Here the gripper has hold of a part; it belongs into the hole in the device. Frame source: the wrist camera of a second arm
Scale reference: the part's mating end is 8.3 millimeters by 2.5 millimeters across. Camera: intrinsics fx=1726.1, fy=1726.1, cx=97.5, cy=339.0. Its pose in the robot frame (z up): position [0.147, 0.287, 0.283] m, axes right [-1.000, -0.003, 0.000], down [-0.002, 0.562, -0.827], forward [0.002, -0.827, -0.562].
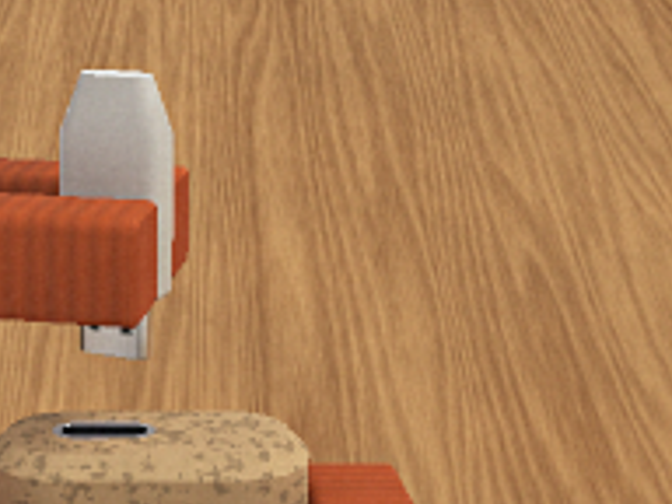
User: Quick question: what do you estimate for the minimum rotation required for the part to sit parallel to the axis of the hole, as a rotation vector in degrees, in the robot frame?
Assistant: [0, 0, 0]
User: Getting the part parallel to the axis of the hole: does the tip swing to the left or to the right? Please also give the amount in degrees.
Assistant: 0°
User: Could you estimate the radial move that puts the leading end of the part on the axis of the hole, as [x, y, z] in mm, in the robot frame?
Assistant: [1.2, 5.3, 1.6]
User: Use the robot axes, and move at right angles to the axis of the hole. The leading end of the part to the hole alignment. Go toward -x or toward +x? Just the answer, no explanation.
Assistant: +x
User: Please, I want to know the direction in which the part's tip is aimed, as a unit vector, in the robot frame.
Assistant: [0.00, 0.30, -0.96]
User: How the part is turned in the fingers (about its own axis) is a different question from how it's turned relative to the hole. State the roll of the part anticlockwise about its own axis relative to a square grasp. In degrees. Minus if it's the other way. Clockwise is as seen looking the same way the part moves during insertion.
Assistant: -14
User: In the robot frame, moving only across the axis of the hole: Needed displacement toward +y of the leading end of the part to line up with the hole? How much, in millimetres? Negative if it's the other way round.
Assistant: +5.3
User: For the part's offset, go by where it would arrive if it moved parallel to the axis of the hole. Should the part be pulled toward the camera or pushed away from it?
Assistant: pulled
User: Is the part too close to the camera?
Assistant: No.
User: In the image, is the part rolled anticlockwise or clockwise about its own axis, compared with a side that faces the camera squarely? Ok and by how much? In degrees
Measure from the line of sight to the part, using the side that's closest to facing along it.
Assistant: Clockwise, 26°
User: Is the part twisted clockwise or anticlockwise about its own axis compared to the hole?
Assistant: Clockwise
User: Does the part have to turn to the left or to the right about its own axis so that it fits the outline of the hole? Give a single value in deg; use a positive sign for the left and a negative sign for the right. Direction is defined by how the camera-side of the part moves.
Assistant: -28
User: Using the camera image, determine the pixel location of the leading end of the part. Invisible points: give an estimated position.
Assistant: [115, 354]
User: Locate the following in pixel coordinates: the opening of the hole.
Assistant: [104, 430]
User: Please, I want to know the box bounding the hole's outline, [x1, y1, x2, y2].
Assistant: [61, 425, 147, 436]
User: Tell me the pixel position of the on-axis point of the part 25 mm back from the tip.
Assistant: [116, 121]
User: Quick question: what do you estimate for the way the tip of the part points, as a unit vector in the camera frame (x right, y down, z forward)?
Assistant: [0.00, 0.96, 0.29]
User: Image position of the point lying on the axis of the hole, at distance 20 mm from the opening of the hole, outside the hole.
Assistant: [105, 244]
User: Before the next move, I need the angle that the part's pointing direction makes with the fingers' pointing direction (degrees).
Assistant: 90°
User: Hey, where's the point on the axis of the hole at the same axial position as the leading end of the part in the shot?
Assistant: [104, 370]
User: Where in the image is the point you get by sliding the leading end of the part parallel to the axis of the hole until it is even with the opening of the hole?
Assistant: [115, 412]
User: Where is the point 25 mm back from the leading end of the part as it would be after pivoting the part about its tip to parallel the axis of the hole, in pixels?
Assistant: [116, 121]
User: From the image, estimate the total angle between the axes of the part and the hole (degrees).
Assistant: 0°
